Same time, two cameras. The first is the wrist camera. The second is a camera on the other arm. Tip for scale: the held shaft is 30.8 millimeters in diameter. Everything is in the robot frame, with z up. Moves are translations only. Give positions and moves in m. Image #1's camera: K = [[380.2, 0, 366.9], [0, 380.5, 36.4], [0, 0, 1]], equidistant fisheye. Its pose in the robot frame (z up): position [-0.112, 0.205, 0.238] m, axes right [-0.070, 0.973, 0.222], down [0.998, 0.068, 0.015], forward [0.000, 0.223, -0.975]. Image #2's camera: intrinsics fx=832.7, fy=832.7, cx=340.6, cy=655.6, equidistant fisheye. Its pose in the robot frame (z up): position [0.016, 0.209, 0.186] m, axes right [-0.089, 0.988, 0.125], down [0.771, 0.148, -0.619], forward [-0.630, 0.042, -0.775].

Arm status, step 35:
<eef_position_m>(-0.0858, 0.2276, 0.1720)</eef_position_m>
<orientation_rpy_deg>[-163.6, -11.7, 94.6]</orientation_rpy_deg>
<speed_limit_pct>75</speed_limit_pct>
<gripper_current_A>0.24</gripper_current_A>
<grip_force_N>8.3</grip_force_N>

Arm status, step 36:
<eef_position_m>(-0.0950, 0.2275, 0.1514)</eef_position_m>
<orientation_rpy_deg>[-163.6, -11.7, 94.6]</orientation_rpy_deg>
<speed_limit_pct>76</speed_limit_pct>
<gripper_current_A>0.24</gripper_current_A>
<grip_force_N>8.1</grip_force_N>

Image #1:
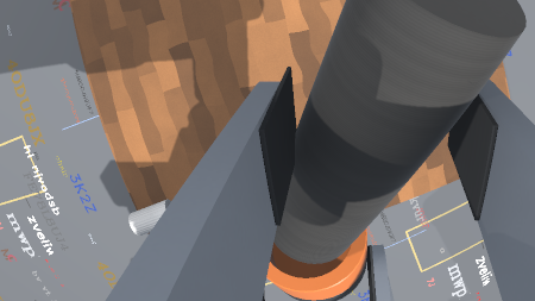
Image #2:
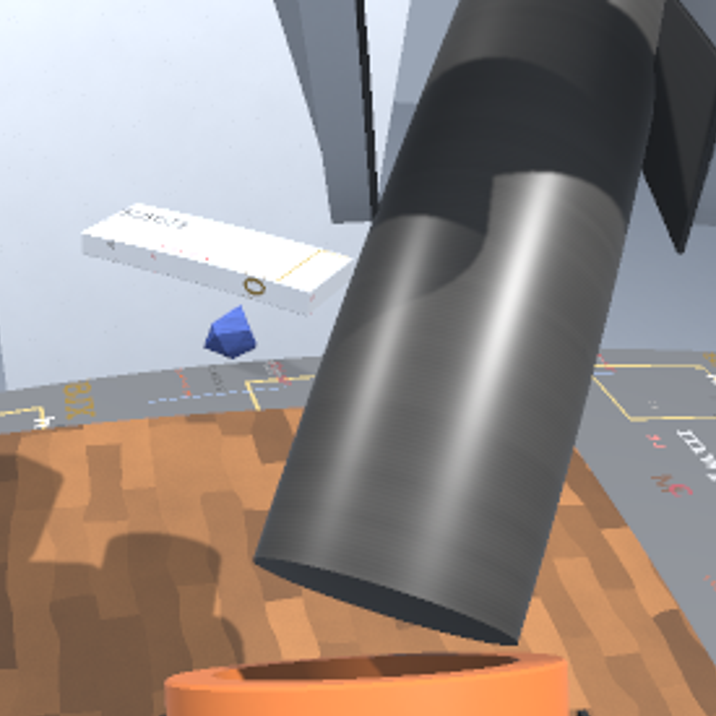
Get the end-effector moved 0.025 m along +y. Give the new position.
(-0.0950, 0.2525, 0.1514)
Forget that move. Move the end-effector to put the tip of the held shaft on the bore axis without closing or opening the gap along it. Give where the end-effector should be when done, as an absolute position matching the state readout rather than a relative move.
(-0.0932, 0.2249, 0.1526)
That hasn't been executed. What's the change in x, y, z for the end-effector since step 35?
(-0.0092, -0.0001, -0.0206)
